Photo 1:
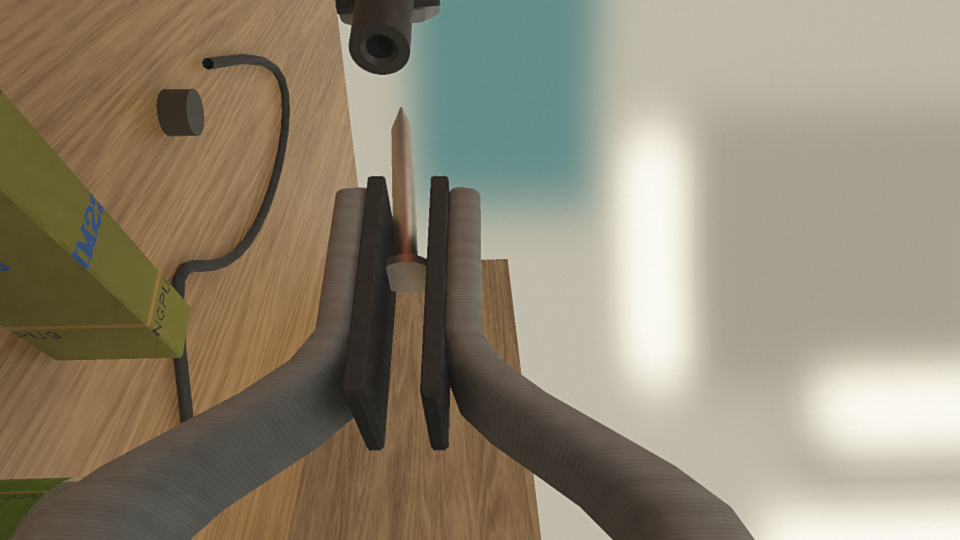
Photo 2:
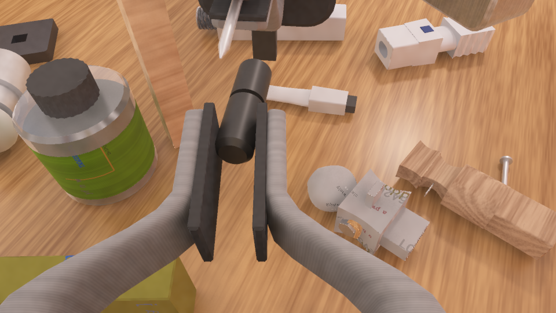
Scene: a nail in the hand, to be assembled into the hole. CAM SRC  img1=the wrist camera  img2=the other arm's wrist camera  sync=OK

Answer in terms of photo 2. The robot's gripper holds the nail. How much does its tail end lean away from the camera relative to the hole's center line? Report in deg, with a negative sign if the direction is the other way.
-3
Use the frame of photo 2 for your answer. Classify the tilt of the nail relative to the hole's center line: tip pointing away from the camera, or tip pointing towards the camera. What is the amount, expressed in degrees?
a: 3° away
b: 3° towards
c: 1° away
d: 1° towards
a
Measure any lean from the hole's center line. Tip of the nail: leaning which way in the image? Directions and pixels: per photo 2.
Right
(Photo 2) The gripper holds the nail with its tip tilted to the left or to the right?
The tip is tilted to the right.
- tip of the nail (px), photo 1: [401, 108]
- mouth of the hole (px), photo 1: [379, 49]
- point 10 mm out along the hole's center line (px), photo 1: [373, 105]
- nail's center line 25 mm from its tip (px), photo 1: [405, 267]
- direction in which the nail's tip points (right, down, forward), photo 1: [-0.09, -0.83, 0.56]
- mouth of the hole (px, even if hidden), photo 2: [255, 72]
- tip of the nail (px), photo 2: [220, 58]
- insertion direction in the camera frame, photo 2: [-0.13, 0.76, -0.63]
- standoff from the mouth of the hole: 1 mm
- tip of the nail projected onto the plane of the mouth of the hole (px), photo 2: [218, 62]
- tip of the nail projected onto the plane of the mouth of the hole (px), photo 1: [401, 101]
